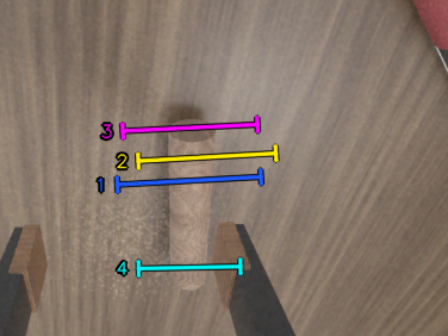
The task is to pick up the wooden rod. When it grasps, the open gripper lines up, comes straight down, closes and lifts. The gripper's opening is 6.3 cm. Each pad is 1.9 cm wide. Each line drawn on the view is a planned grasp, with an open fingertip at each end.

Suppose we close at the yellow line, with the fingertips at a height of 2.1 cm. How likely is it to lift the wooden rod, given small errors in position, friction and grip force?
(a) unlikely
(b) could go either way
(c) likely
a
